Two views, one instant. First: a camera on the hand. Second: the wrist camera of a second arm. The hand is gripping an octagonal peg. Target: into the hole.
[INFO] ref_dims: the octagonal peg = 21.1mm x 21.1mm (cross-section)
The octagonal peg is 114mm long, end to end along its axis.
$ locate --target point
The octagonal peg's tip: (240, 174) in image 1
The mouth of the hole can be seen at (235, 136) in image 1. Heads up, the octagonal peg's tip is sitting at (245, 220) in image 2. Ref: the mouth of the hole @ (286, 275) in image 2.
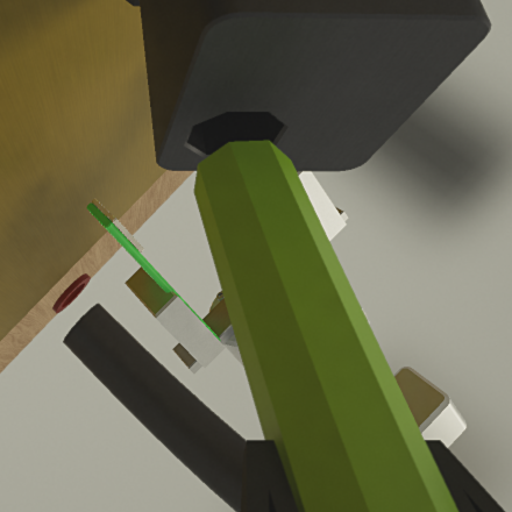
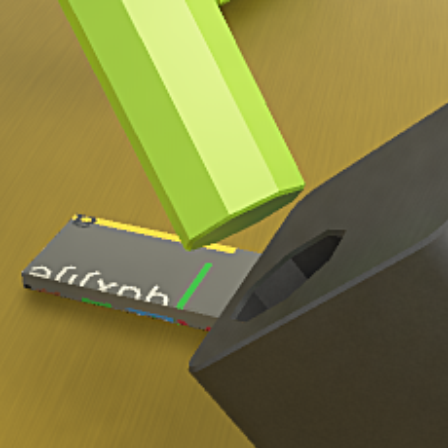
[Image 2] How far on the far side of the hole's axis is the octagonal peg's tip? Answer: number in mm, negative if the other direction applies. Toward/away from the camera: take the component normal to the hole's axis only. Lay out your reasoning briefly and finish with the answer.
Image 2: tip at (245, 220), hole at (286, 275)
Image 1: tip at (240, 174), hole at (235, 136)
Let g be the gap along the axis, d the offset away from image 2's camera, and s the offset to the right in image 2
s ≈ 0.3 mm
In image 2 it looks 11.1 mm out along the axis: 0.97 g + 0.23 d = 11.1
In image 1 it looks 8.8 mm out along the axis: 0.88 g - 0.45 d - 0.12 s = 8.8
Solving: g = 11.0 mm, d = 1.9 mm
Answer: 1.9
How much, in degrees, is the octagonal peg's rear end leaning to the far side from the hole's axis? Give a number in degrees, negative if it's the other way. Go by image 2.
17
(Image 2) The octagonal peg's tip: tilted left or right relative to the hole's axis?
left
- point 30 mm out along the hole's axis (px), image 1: (256, 257)
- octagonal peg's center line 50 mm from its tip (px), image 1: (318, 378)
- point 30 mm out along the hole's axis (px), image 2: (169, 127)
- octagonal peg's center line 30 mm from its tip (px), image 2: (161, 51)
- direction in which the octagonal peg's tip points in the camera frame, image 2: [0.45, 0.89, 0.11]
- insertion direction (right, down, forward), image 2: [0.61, 0.70, 0.36]
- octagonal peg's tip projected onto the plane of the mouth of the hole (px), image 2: (286, 271)
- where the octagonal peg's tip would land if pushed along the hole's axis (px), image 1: (233, 132)
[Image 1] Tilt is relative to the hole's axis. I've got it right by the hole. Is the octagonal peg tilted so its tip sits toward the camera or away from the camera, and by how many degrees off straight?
Tip away from the camera, 19°
